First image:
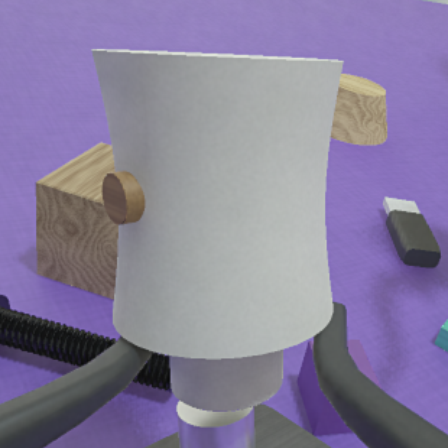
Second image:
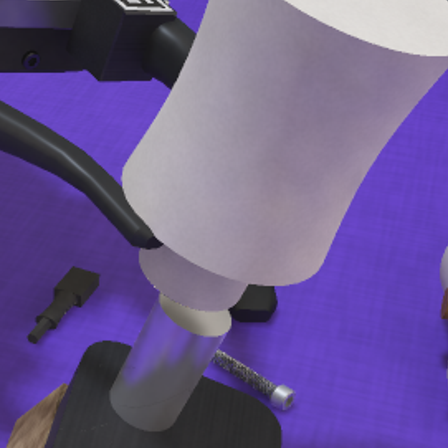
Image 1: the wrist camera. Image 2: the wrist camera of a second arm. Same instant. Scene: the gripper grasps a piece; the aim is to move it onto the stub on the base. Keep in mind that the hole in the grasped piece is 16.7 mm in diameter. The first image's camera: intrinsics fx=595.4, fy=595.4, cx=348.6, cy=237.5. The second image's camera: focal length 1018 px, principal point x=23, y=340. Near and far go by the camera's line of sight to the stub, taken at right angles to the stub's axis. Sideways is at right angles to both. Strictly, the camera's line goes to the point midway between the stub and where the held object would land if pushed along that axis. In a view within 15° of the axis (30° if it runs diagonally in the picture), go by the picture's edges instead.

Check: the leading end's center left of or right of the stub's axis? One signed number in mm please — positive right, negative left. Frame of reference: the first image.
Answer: 2.6

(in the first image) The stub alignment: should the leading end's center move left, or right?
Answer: left

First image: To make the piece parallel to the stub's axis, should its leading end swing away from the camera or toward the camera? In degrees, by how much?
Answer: away, 1°

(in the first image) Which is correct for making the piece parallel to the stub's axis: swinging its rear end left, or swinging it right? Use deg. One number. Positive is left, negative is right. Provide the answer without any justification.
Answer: 1

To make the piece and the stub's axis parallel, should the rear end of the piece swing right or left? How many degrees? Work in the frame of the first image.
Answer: left, 1°

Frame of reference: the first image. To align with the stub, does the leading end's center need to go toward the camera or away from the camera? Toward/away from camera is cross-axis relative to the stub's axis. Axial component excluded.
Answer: away

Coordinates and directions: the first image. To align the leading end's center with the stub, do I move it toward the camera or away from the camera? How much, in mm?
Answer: away, 3.8 mm
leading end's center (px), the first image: x=227, y=381
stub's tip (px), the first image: x=216, y=404
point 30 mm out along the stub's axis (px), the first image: x=210, y=274
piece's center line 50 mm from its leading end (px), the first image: x=224, y=136
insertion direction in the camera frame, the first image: [-0.03, 0.95, 0.32]
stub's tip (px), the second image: x=195, y=309
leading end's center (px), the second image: x=189, y=273
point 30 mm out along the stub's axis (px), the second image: x=259, y=193
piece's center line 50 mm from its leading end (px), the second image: x=307, y=59
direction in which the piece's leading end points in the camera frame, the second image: [-0.29, 0.69, 0.67]
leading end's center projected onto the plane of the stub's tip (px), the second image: x=175, y=301
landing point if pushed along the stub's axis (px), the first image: x=229, y=413
